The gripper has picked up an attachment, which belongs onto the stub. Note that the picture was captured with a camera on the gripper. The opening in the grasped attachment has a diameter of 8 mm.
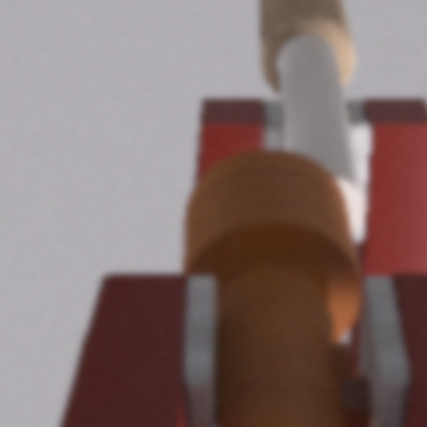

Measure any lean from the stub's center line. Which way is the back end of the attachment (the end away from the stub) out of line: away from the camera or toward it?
Away from the camera
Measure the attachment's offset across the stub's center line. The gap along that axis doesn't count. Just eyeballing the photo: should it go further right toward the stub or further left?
It should go further right.
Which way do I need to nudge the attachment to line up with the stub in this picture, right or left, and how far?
Right, 6 mm
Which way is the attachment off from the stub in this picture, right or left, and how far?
Left, 6 mm
